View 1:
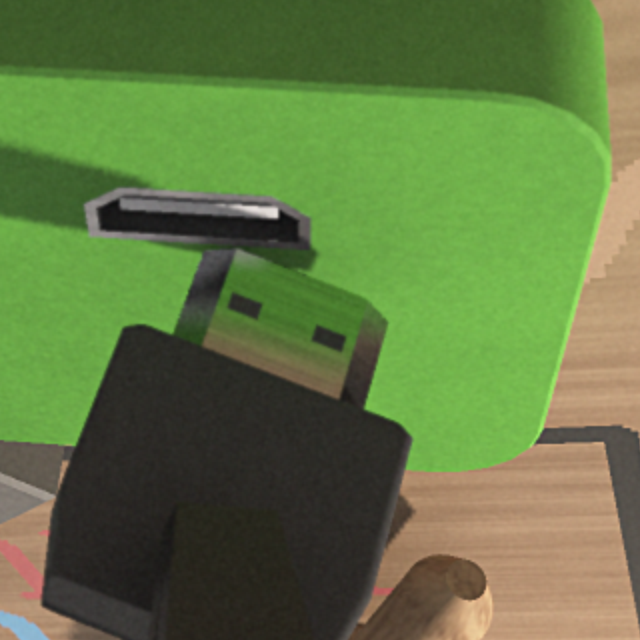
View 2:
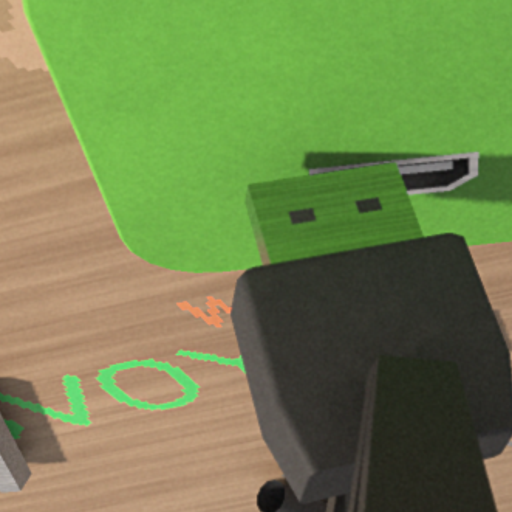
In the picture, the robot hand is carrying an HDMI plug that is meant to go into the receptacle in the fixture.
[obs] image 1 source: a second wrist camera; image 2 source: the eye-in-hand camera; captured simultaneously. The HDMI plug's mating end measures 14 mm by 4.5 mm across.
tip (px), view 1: (295, 286)
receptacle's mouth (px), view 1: (197, 217)
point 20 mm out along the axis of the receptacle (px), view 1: (166, 480)
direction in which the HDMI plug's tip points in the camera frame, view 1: [0.30, -0.75, 0.58]
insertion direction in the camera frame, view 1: [0.10, -0.79, 0.61]
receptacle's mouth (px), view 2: (395, 178)
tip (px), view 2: (319, 185)
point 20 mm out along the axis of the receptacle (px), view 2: (417, 376)
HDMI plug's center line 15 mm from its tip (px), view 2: (366, 330)
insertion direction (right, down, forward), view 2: [-0.10, -0.79, 0.60]
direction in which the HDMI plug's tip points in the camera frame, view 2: [-0.30, -0.76, 0.57]
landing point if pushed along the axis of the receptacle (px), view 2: (317, 162)
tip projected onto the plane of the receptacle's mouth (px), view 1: (297, 257)
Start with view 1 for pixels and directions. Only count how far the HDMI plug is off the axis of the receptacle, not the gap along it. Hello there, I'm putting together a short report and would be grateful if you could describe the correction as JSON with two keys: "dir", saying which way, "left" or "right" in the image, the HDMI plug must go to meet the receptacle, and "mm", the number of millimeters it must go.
{"dir": "left", "mm": 7.3}
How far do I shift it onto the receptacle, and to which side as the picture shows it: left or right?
7.3 mm to the left
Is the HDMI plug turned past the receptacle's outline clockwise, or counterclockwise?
clockwise
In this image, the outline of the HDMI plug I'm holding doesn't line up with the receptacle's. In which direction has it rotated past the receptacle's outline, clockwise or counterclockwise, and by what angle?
Clockwise, 13.8°.
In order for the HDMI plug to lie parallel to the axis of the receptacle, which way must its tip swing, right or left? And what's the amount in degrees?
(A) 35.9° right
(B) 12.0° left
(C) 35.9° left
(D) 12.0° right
B
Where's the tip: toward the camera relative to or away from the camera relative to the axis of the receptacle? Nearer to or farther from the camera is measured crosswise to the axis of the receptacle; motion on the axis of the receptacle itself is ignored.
away
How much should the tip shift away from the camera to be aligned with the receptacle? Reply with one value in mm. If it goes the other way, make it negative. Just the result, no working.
-3.8
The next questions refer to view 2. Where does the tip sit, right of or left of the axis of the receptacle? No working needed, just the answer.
left
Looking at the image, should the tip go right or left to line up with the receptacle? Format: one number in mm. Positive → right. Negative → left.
7.1
